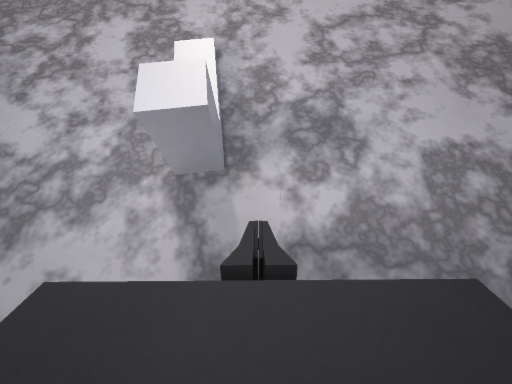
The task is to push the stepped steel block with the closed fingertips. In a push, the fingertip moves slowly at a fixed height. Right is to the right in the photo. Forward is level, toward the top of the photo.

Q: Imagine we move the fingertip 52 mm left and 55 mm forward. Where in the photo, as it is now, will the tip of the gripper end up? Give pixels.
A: (177, 147)

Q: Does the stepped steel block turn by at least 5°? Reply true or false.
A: true

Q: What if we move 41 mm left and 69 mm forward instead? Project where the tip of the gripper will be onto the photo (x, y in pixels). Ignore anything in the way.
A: (195, 128)

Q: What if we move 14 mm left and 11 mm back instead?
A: (231, 251)

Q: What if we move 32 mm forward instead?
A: (258, 178)
